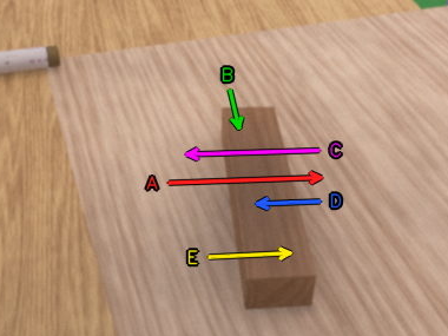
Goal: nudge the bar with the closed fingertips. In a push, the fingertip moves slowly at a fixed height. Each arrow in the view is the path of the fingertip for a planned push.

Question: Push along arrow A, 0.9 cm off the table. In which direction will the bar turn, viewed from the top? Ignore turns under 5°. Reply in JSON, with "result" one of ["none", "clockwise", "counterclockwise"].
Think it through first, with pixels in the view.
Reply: The push goes from (169, 182) to (320, 177).
In the view, it goes mostly right.
The center of mass is at (261, 194).
The push's line passes above the center of mass.
Pushing right, above the center of mass, turns it clockwise.
Answer: {"result": "clockwise"}
